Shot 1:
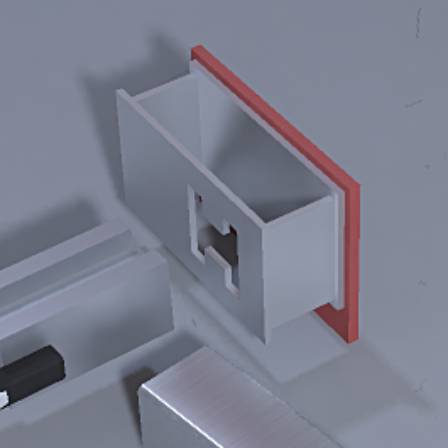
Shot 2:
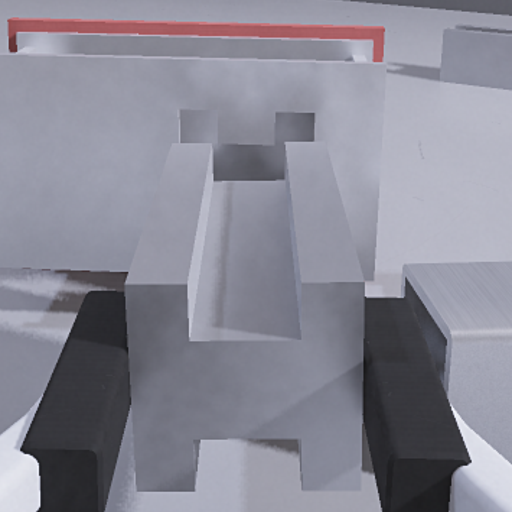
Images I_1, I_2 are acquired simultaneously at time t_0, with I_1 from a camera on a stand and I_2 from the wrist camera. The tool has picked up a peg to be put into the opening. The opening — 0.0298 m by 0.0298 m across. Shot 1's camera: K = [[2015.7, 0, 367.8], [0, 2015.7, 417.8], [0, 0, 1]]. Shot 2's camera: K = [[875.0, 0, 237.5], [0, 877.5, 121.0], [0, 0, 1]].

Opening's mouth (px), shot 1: (213, 242)
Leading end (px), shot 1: (146, 273)
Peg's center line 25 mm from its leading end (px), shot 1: (80, 304)
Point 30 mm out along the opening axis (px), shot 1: (136, 276)
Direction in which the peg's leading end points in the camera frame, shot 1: [0.79, -0.43, 0.44]
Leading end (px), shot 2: (249, 214)
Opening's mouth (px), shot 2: (245, 176)
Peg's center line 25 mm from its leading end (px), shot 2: (248, 268)
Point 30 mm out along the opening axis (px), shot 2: (238, 226)
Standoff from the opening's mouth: 27 mm
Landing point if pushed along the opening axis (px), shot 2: (254, 170)
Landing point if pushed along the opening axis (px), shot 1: (216, 242)
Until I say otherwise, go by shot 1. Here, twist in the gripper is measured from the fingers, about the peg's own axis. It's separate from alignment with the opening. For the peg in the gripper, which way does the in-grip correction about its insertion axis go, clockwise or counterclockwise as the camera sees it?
clockwise
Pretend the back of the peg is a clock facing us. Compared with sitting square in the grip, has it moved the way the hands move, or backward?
It has moved backward, 2.1°.
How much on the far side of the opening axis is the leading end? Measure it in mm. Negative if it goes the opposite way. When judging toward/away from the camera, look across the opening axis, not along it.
-2
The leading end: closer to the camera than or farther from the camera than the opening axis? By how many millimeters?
2 mm closer
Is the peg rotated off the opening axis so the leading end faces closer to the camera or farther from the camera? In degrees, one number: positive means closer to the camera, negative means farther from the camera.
-1.4
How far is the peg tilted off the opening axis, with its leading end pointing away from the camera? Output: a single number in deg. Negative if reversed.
+1.4
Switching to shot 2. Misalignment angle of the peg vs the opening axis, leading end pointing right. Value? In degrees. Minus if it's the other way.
-1.9
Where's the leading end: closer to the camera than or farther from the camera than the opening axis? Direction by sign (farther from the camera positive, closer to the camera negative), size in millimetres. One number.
-2
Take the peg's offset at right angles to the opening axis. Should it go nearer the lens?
No
